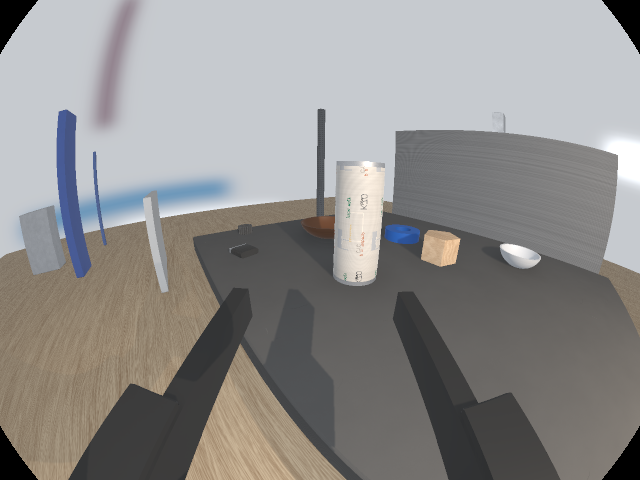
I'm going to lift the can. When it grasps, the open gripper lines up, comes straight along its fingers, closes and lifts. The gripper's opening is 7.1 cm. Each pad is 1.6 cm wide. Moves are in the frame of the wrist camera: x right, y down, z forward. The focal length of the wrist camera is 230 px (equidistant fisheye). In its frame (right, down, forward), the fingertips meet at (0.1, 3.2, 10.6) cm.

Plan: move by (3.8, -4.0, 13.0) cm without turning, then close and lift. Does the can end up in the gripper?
No.

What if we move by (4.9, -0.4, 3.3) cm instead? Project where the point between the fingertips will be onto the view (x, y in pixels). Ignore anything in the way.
(399, 282)

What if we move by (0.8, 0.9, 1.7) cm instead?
(336, 312)

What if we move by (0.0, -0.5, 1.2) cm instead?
(322, 290)

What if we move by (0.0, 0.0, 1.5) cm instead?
(322, 298)

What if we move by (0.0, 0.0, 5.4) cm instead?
(321, 284)

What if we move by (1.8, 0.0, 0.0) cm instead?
(360, 305)

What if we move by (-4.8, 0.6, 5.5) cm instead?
(256, 291)
